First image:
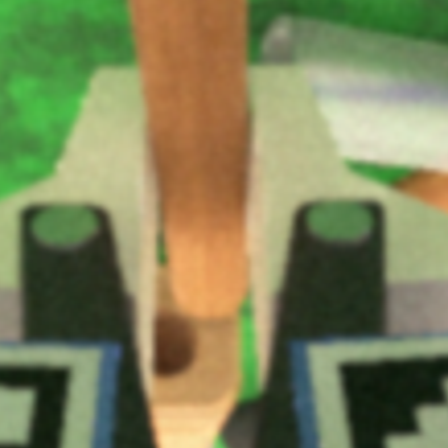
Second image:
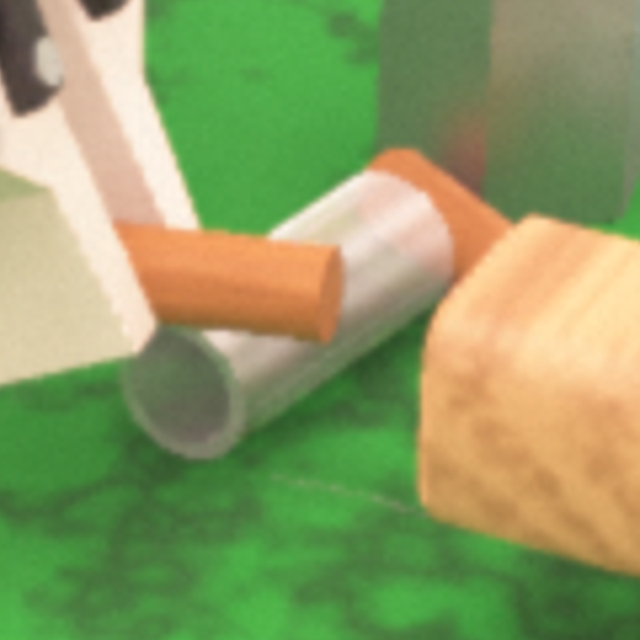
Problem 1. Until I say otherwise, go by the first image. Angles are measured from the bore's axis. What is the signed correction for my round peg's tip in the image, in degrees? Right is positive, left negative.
-11°
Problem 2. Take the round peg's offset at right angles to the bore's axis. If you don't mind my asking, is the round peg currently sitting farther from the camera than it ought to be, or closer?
farther
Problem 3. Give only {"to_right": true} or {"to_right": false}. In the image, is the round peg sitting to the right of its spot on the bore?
{"to_right": true}
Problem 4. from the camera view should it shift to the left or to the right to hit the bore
to the left
